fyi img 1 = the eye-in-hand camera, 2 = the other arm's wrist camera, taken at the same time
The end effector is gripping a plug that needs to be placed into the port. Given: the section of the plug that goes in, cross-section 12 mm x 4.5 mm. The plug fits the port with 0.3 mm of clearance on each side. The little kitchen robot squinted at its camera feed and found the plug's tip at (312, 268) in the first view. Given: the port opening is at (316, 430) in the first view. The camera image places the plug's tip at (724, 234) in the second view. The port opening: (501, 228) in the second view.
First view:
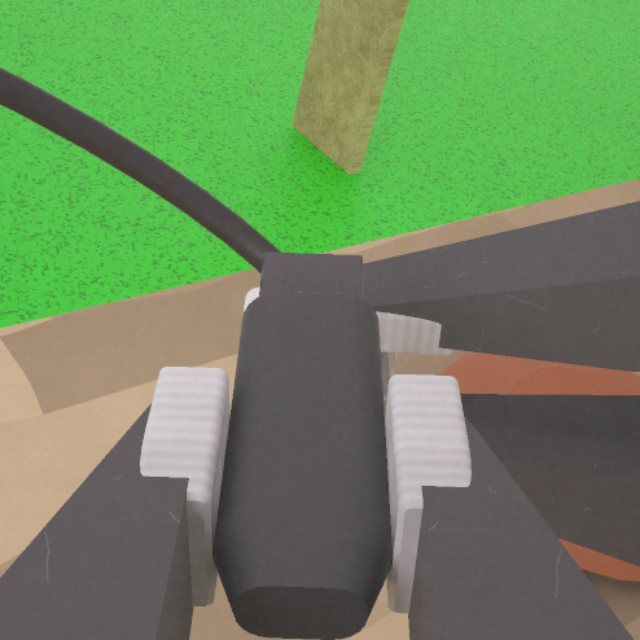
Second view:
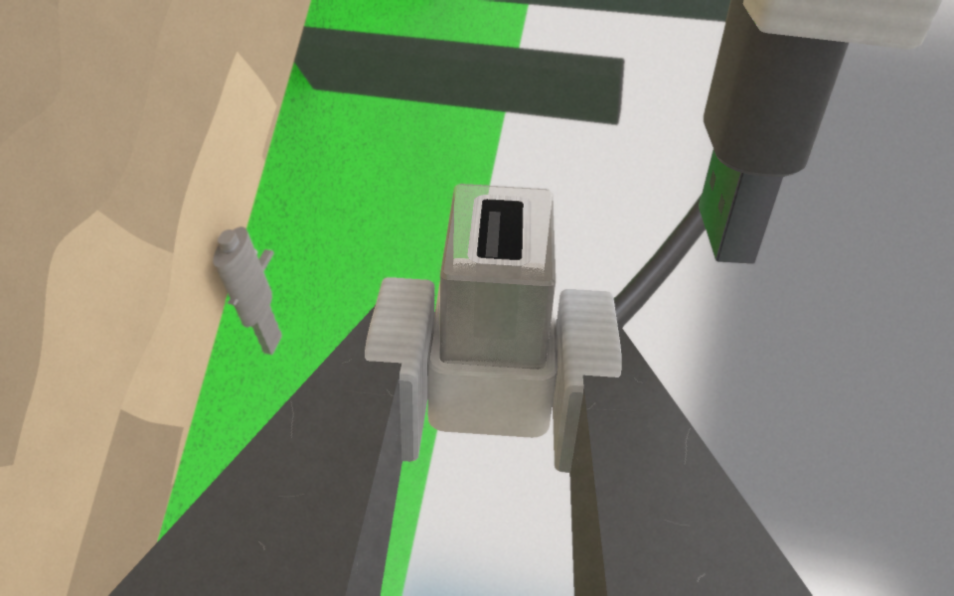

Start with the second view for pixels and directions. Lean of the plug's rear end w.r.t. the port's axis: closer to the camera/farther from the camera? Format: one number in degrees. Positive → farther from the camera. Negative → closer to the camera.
0
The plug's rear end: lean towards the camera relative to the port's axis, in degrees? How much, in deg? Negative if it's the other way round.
0
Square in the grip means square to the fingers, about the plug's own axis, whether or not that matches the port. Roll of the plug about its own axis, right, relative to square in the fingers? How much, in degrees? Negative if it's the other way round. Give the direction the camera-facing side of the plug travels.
0
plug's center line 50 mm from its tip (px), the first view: (301, 592)
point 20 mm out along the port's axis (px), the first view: (314, 537)
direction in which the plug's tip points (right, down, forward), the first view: [0.02, -0.63, 0.77]
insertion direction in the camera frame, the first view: [0.02, -0.63, 0.77]
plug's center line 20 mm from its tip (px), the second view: (771, 73)
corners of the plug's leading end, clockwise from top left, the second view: (697, 206), (733, 208), (755, 265), (715, 263)
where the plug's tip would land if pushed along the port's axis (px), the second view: (724, 235)
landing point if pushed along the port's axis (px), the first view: (312, 267)
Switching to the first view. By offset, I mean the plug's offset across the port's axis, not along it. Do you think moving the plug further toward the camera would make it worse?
Yes
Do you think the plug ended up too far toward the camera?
Yes
